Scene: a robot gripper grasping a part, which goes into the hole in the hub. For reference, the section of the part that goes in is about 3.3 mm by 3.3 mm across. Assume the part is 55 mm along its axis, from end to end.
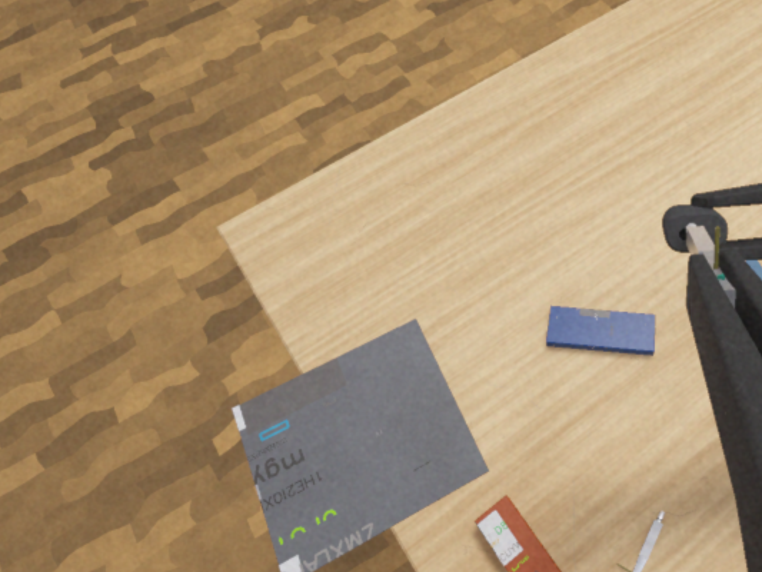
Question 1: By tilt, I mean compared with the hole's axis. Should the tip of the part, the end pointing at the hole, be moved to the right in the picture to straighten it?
Yes

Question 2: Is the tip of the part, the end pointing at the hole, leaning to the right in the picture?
No

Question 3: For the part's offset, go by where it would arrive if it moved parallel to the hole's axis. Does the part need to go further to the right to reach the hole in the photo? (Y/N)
N

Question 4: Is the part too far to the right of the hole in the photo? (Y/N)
Y

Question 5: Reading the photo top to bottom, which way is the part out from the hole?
Toward the top

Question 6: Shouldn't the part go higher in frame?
No

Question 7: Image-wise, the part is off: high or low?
High

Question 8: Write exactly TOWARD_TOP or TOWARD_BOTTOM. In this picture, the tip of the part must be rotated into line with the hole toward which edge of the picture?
TOWARD_BOTTOM

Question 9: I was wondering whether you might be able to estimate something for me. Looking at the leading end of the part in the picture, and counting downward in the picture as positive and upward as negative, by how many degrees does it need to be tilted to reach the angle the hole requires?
+9°

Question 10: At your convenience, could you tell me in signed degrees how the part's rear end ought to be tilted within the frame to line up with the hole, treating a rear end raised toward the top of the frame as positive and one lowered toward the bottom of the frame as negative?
+9°
